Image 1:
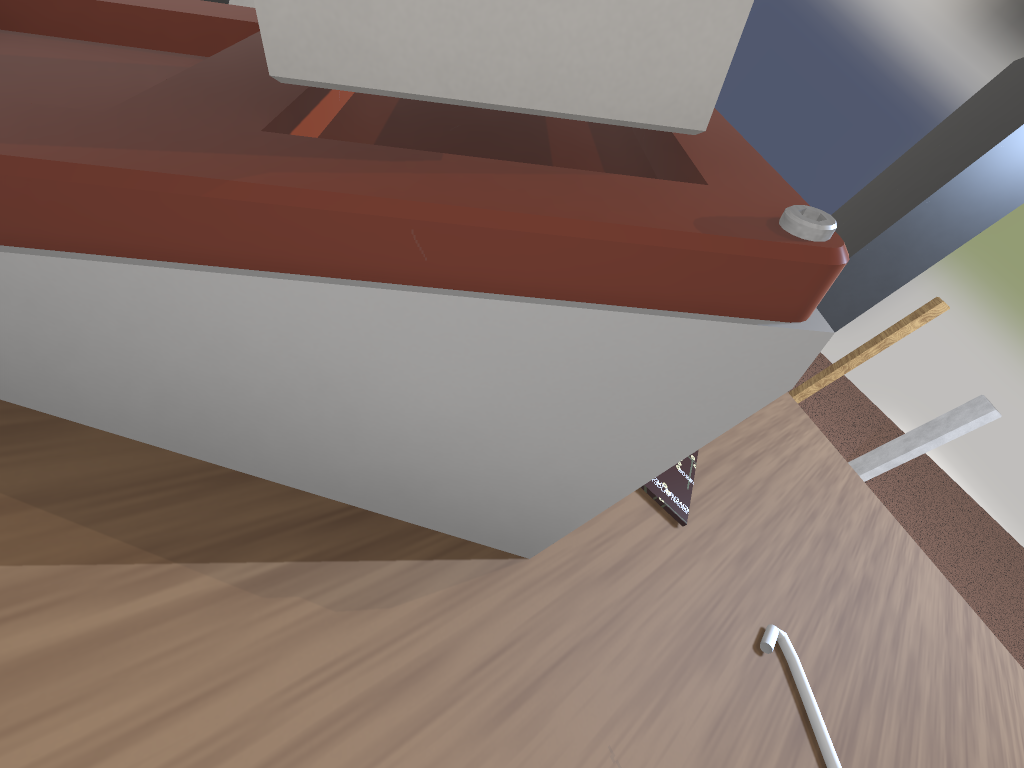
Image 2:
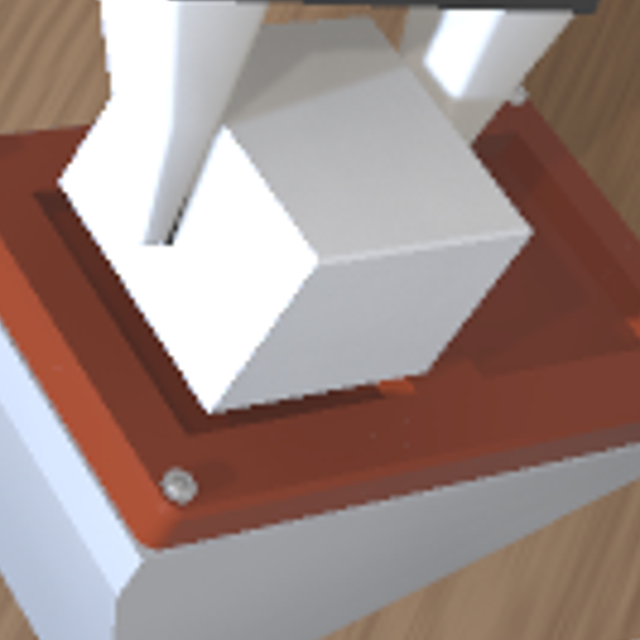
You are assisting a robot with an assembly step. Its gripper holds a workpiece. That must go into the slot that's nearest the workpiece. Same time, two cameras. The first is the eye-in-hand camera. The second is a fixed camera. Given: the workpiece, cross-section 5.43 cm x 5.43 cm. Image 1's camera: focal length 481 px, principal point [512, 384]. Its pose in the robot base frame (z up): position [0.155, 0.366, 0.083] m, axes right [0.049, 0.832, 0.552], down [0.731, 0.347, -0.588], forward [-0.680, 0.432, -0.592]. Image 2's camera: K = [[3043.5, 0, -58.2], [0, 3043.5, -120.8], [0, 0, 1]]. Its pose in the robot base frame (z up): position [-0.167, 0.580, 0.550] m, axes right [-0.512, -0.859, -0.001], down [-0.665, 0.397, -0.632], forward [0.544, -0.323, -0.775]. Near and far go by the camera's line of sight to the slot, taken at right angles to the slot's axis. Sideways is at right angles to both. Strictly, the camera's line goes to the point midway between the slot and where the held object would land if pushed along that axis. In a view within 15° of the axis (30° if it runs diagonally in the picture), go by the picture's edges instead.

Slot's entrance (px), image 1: [497, 95]
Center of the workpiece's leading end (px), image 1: [499, 61]
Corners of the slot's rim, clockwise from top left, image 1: [260, 131], [362, 37], [632, 74], [708, 185]
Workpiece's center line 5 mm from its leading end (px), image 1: [502, 23]
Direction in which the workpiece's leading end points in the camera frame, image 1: [-0.11, 0.70, 0.70]
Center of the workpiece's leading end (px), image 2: [240, 280]
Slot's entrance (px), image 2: [224, 292]
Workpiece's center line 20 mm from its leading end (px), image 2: [290, 208]
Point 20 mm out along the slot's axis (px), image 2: [273, 220]
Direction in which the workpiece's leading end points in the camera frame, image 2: [-0.40, 0.73, 0.56]
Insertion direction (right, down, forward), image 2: [-0.40, 0.73, 0.56]
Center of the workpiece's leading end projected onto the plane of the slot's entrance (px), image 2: [228, 297]
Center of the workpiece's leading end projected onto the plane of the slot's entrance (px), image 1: [496, 92]
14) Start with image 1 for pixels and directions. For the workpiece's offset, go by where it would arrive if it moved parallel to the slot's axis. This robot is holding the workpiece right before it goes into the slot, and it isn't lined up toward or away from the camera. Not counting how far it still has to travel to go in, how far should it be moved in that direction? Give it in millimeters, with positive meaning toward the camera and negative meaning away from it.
+1.2 mm
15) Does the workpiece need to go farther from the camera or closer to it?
Closer to the camera, by 1.2 mm.
